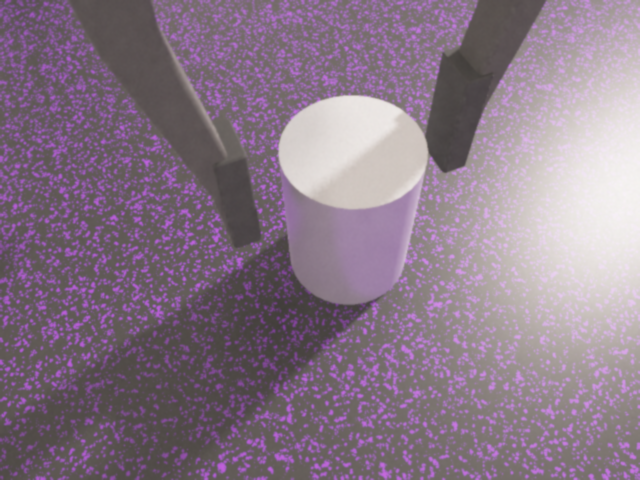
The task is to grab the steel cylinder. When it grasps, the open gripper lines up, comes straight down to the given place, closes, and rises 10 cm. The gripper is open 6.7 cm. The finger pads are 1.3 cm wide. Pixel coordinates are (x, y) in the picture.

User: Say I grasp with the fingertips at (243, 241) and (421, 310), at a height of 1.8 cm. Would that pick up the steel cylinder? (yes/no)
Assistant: no
